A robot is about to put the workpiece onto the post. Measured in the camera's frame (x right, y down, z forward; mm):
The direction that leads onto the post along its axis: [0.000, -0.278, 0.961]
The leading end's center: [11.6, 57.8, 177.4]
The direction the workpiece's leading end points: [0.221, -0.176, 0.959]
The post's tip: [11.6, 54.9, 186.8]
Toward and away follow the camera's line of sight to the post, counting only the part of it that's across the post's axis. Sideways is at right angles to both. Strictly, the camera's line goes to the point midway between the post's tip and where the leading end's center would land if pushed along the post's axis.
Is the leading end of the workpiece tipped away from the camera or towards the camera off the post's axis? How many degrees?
7° away

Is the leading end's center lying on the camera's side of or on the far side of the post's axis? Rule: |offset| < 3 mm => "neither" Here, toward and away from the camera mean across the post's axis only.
neither

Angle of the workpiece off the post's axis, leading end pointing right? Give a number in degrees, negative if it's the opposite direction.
12
